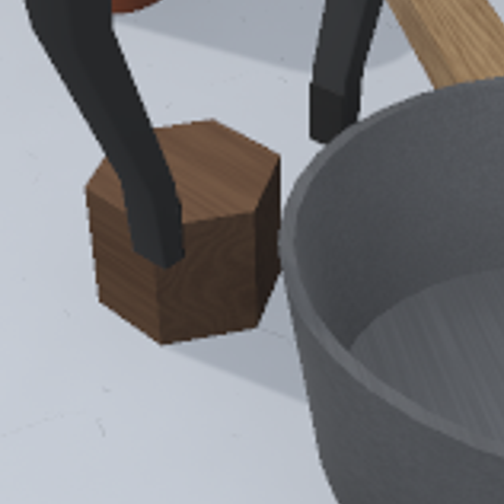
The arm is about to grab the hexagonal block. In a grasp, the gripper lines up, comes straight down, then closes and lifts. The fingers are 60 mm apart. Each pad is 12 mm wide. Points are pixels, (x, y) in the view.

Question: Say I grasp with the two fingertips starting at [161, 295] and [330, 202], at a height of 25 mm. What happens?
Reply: It slips out as the fingers close.
